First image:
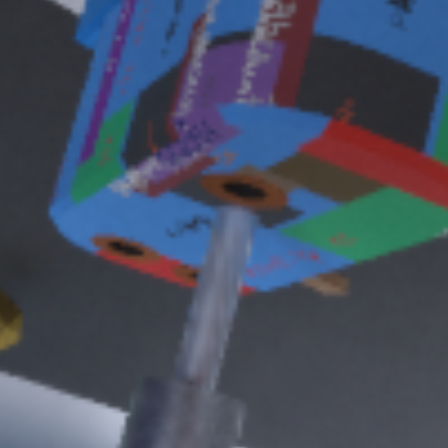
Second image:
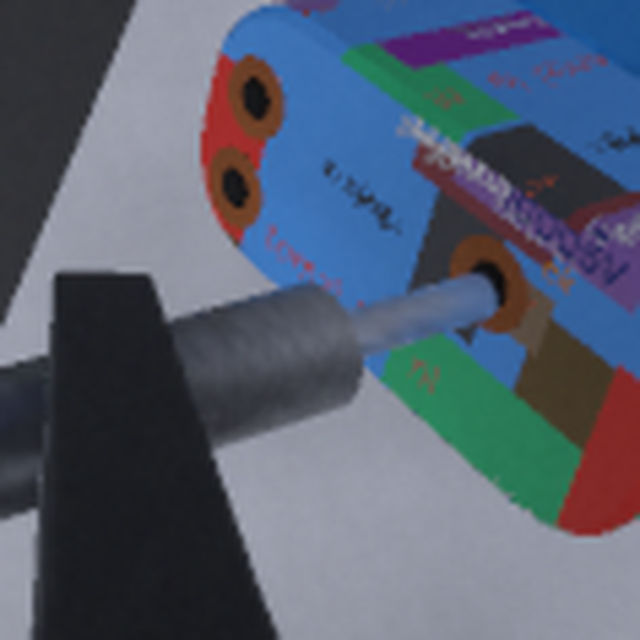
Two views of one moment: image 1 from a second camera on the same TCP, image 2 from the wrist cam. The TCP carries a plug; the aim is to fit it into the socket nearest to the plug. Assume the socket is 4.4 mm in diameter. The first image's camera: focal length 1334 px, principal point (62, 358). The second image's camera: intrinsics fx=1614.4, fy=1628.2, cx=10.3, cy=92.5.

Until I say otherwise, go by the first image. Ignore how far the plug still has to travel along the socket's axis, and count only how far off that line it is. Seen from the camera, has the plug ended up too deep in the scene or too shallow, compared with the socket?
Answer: Too shallow
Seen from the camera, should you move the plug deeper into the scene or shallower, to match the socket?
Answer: Deeper
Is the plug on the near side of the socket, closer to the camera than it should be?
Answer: Yes
